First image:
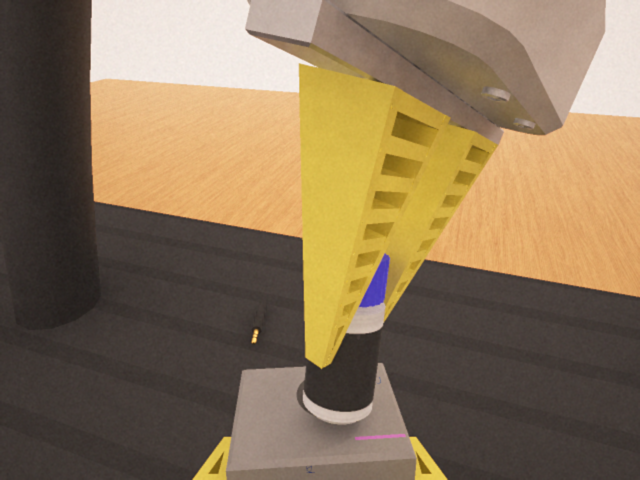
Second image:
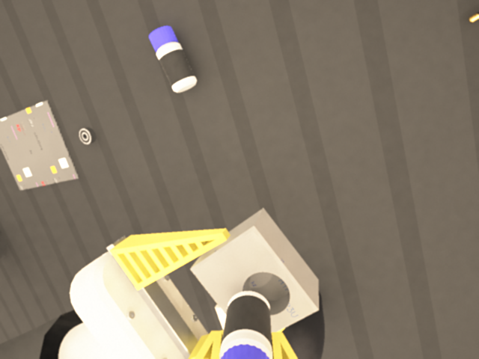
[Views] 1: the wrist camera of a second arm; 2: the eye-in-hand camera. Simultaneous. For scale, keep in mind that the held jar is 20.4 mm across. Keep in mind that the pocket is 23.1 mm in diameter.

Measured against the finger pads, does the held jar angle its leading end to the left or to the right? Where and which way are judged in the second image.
right

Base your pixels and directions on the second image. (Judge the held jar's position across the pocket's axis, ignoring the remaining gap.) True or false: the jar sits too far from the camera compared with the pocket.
True

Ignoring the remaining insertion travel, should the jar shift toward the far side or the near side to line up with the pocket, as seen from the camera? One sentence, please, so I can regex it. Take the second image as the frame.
It should shift toward the near side.

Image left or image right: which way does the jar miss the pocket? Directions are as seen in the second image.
Image left

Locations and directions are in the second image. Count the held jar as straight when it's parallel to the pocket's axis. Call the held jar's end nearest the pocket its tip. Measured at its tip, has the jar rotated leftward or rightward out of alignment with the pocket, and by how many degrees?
Leftward, 10°

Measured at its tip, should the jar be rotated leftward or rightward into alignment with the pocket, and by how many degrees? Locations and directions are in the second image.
Rightward, 10°
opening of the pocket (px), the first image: (332, 393)
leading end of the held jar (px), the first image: (336, 406)
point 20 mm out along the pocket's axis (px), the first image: (332, 339)
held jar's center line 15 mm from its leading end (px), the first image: (342, 360)
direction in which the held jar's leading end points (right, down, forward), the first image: [-0.09, 0.98, 0.19]
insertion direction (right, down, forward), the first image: [0.01, 0.95, 0.32]
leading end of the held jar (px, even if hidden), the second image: (248, 307)
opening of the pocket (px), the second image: (265, 294)
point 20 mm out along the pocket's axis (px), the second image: (258, 320)
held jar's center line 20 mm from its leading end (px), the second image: (247, 337)
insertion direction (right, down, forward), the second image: [0.23, -0.21, 0.95]
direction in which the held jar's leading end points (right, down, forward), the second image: [0.07, -0.23, 0.97]
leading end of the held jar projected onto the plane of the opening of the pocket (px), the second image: (250, 303)
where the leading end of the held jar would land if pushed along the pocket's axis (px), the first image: (336, 415)

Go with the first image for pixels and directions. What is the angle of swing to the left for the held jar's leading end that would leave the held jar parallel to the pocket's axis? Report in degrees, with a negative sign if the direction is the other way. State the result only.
-6

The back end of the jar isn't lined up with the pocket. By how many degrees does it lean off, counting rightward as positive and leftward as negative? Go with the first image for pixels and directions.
+6°

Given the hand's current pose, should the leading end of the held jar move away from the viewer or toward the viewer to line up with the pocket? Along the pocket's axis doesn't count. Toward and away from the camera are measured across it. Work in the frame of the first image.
away

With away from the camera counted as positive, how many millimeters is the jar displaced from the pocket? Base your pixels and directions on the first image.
-10 mm

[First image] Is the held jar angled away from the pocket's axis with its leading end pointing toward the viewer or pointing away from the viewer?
toward

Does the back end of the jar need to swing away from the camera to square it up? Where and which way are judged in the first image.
No

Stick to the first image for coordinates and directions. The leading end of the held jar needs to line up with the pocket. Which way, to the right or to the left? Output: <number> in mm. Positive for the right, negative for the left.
-1

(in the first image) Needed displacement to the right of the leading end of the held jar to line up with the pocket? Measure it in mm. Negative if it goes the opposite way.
-1
